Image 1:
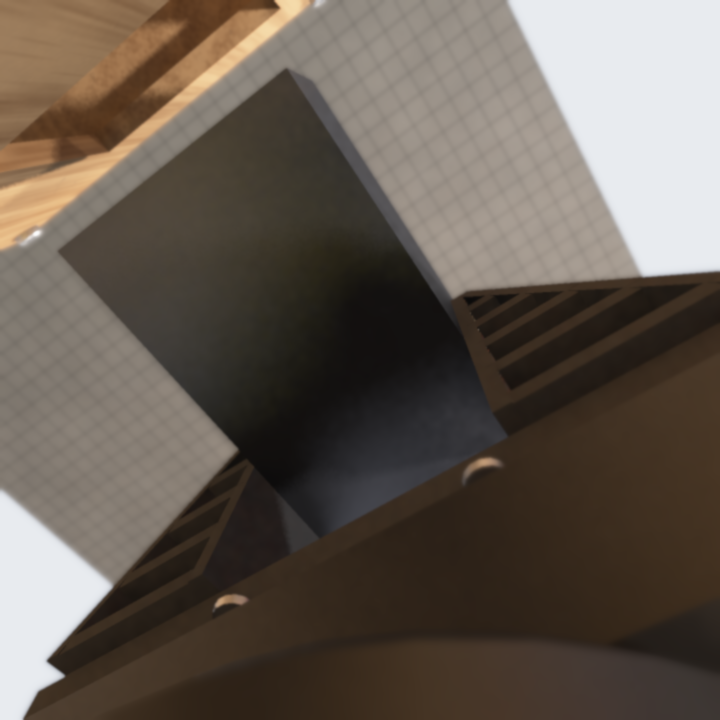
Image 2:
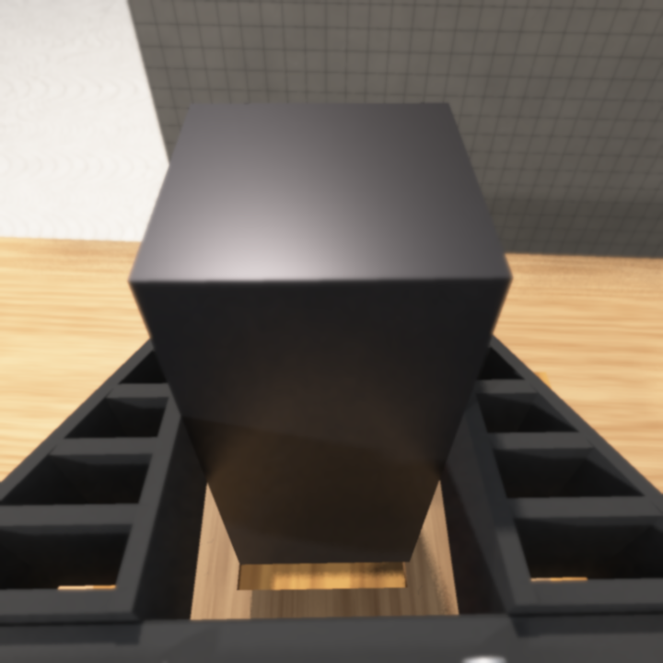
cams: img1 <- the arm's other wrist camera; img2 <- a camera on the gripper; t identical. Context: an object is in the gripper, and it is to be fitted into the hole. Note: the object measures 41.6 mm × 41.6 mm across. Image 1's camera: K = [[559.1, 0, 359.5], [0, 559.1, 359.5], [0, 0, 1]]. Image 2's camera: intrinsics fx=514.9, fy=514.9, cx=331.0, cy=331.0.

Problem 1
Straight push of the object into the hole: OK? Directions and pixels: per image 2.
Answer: Yes. It's lined up and straight, so push it straight in.
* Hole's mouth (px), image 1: [152, 78]
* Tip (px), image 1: [203, 153]
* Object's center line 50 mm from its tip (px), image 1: [369, 373]
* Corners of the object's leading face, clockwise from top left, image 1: [56, 251], [286, 67], [312, 80], [154, 204]
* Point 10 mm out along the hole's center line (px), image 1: [193, 134]
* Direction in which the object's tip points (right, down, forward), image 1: [-0.56, -0.75, -0.34]
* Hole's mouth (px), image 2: [321, 505]
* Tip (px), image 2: [324, 483]
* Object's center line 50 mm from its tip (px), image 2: [322, 372]
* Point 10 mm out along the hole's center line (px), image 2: [321, 490]
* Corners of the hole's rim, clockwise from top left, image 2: [251, 438], [391, 436], [407, 587], [236, 590]
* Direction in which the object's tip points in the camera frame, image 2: [-0.01, 0.66, 0.75]
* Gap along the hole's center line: 13.0 mm
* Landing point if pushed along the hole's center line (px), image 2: [324, 502]
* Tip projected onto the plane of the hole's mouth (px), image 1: [150, 82]
